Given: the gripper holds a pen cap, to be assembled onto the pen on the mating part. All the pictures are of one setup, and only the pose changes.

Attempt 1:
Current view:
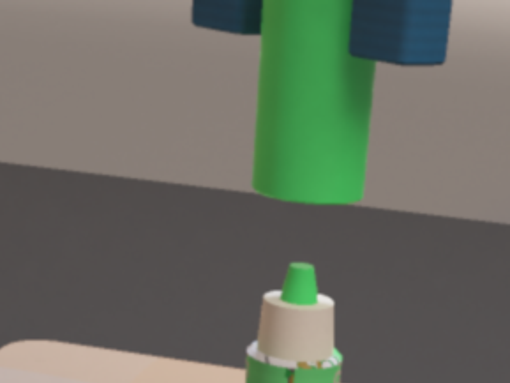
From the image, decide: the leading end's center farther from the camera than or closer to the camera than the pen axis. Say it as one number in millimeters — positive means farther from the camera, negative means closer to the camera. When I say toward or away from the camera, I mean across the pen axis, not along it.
0.0
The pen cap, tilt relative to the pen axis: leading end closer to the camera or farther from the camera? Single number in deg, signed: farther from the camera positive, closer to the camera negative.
0
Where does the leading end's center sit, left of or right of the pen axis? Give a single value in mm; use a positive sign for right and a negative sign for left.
0.0
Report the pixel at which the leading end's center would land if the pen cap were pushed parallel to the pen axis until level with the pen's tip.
[301, 265]

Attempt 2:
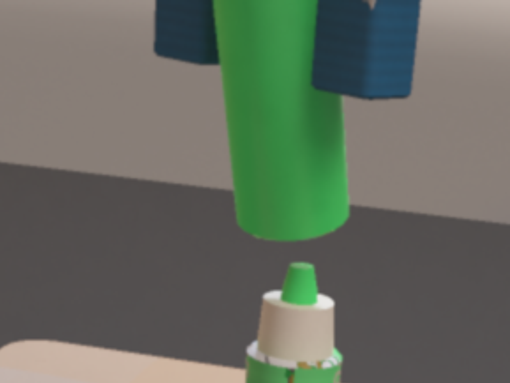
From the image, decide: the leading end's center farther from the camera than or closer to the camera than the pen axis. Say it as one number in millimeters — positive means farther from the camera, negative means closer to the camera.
-2.0
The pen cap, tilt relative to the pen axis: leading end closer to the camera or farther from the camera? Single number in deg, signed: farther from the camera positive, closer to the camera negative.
13
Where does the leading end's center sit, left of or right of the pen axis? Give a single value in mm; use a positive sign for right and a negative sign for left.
-1.7
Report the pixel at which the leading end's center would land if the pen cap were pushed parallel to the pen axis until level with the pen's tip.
[289, 268]

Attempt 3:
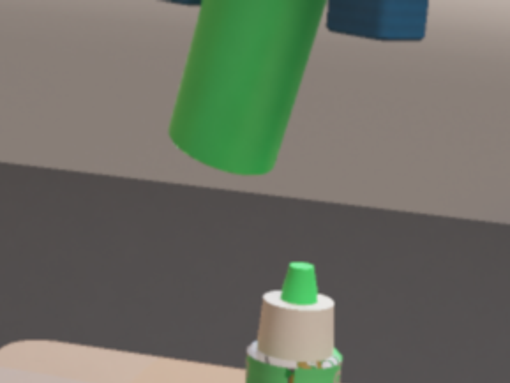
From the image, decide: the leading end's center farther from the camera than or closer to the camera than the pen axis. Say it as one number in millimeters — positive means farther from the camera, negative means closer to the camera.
6.7
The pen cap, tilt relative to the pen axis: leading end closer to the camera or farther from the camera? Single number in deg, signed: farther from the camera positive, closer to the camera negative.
13
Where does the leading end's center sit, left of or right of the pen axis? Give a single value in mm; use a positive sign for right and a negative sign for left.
-12.4
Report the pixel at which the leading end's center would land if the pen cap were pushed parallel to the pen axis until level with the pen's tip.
[216, 247]
